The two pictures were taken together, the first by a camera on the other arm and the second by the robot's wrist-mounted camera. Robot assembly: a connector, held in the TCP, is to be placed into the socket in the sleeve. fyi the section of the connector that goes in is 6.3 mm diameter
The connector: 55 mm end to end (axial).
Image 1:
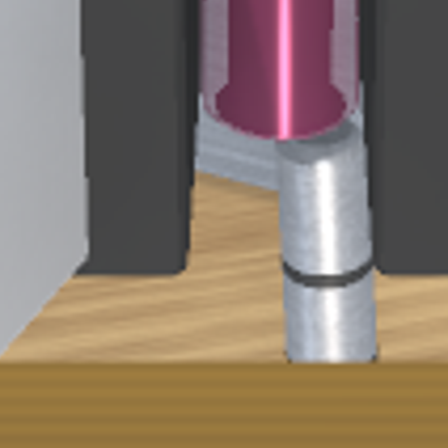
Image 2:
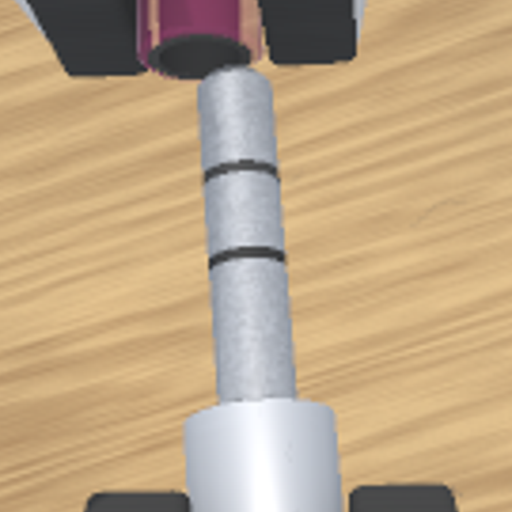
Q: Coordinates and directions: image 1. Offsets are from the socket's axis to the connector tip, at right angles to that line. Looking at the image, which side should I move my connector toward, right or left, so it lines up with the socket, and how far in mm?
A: Left, 2.8 mm

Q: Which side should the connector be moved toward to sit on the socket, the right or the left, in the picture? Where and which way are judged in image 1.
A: left

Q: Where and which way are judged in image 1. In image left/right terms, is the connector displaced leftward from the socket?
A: No

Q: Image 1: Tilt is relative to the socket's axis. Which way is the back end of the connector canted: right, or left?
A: It's canted right.
